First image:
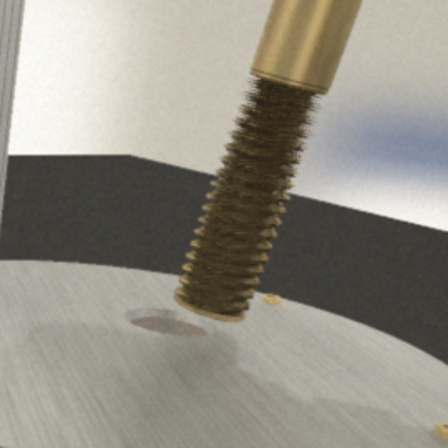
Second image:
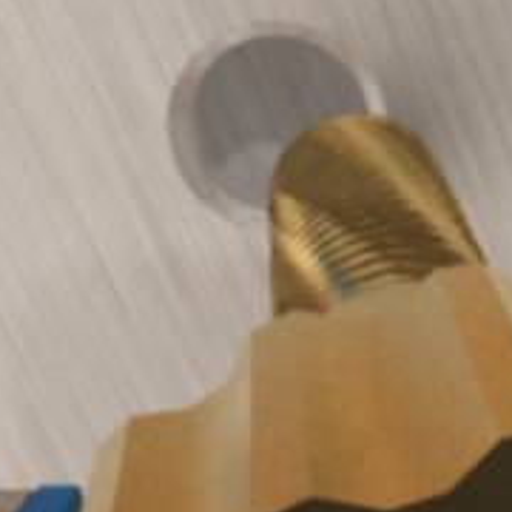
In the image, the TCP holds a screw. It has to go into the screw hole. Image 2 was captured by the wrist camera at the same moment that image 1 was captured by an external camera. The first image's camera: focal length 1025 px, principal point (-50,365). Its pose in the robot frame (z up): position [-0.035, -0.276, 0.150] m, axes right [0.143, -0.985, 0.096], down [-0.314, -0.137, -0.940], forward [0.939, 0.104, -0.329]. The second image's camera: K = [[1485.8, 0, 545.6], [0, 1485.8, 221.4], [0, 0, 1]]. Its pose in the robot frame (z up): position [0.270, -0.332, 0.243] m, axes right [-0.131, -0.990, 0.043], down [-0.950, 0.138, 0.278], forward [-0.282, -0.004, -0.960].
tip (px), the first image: (208,308)
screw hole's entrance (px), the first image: (170,321)
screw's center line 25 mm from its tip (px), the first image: (240,216)
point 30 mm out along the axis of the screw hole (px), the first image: (189,211)
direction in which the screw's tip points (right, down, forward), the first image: [-0.23, 0.90, 0.36]
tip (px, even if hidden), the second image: (356,198)
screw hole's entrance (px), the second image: (277,129)
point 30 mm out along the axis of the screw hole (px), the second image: (236,198)
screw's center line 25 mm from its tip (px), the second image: (374,266)
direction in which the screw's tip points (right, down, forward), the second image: [-0.19, -0.27, 0.94]
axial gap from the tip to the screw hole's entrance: 6.8 mm
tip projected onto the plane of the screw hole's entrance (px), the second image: (361,182)
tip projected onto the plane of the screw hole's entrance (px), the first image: (203,333)
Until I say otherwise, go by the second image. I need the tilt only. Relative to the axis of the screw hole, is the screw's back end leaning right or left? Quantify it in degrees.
8° right
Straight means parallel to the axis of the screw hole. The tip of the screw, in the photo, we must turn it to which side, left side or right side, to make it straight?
right
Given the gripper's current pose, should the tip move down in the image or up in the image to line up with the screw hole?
up
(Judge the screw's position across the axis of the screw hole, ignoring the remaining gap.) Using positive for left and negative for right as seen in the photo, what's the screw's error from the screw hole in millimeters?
-9.3 mm
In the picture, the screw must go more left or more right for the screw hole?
More left
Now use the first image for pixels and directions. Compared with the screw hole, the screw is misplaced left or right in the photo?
Right
